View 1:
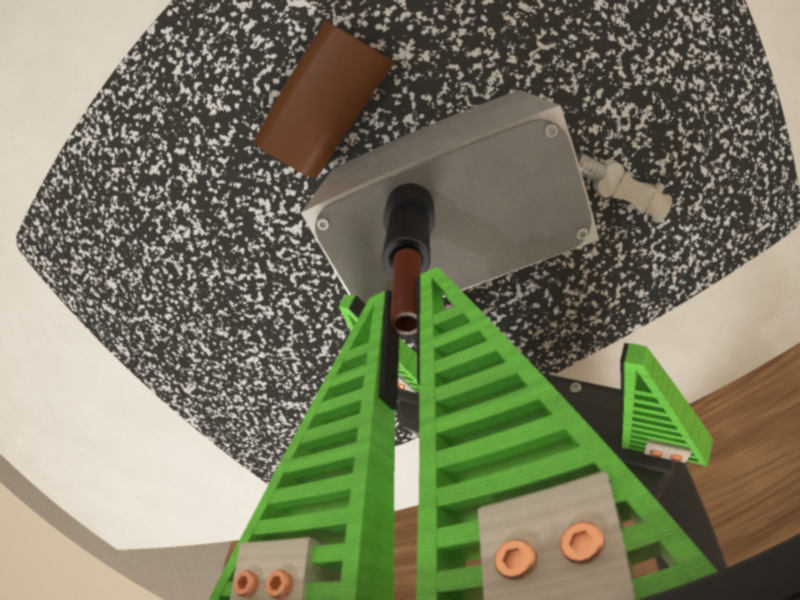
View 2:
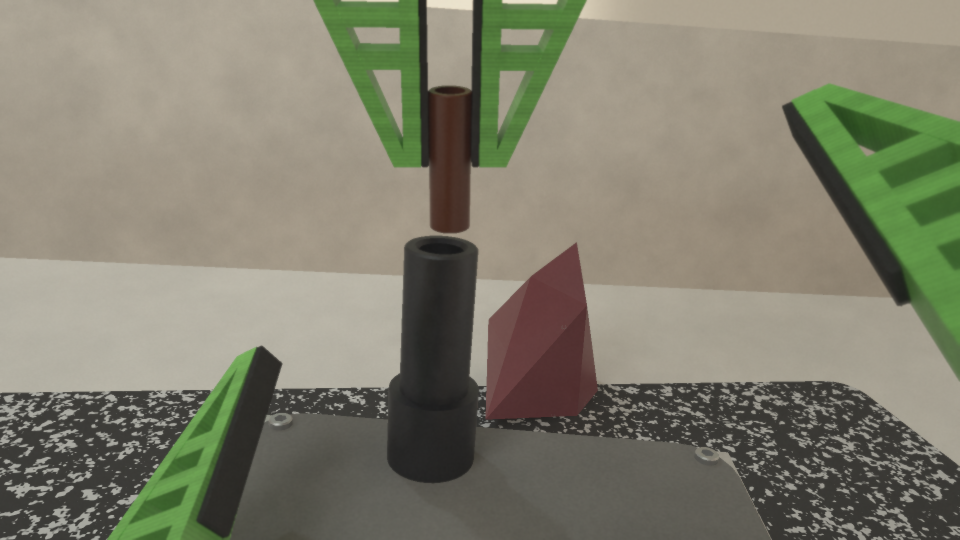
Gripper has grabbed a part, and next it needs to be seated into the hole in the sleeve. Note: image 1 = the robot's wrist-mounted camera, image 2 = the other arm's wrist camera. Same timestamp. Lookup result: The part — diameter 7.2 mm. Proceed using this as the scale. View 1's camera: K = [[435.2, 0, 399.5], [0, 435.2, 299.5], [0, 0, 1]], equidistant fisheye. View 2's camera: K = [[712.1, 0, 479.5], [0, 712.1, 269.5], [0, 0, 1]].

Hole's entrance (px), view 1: (406, 260)
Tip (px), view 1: (407, 259)
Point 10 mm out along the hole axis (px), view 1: (404, 277)
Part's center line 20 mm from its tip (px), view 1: (406, 311)
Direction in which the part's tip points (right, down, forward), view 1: [0.02, -0.65, 0.76]
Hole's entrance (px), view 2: (441, 245)
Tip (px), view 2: (449, 225)
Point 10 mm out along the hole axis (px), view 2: (444, 191)
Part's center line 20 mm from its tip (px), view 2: (449, 115)
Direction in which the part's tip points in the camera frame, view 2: [-0.02, 0.88, 0.47]
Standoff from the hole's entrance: 3.5 mm
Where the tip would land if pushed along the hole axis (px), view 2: (448, 243)
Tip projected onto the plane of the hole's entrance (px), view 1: (407, 254)

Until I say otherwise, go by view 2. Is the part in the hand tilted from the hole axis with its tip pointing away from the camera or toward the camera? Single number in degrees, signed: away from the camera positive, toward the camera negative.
+8

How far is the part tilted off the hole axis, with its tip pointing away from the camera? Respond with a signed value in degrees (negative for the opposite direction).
+8

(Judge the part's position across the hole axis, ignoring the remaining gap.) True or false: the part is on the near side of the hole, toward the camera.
False

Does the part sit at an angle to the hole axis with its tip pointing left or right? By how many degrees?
Right, 3°

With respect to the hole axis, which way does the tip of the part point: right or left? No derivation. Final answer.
Right
